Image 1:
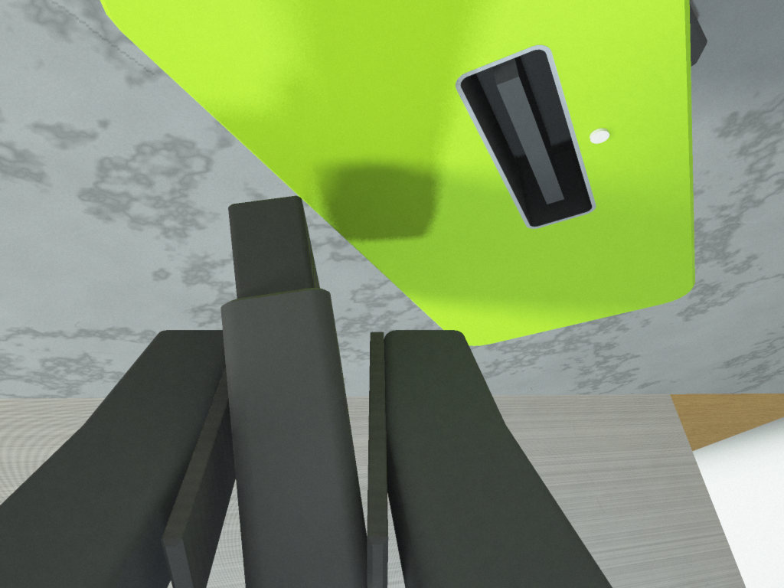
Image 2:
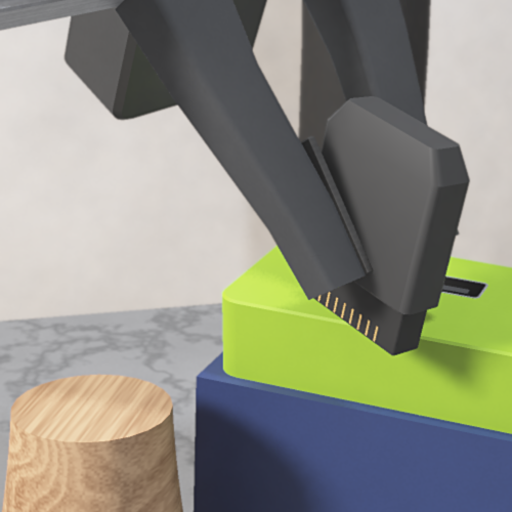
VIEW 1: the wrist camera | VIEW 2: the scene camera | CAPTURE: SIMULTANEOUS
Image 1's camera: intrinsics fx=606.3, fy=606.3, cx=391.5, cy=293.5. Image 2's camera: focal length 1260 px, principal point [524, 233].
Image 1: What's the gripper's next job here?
Tilt the held plug's back end 4.7° left and 8.9° towards the camera, pivoting on its tip. Roll it 26.6° counterclockwise, as seen from its back end. Move the held plug 31.1 mm right and 8.7 mm towards the camera. Then guide it straight in.
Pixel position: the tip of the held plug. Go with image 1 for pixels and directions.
[282, 253]
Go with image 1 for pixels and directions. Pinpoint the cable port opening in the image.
[536, 155]
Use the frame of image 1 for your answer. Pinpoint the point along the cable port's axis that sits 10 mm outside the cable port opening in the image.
[553, 230]
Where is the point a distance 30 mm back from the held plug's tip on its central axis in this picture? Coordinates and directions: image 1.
[313, 504]
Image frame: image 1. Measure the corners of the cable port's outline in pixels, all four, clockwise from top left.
[457, 80], [543, 45], [593, 209], [531, 228]
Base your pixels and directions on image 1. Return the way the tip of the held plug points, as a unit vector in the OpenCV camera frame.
[-0.17, -0.94, 0.30]
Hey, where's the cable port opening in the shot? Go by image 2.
[420, 279]
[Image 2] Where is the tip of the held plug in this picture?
[358, 319]
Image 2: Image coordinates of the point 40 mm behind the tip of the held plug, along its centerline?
[398, 146]
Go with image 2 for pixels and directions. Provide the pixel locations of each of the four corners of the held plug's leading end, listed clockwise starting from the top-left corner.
[300, 290], [327, 283], [418, 349], [392, 357]
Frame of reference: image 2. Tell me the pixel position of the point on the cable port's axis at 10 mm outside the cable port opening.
[422, 240]
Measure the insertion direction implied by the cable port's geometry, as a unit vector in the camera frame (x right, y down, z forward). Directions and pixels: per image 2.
[-0.08, 0.92, 0.38]
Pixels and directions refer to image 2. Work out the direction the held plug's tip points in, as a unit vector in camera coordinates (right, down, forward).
[-0.25, 0.89, 0.39]
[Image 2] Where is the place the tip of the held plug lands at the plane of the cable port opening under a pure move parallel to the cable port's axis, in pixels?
[358, 336]
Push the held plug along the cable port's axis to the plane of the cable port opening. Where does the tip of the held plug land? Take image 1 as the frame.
[282, 226]
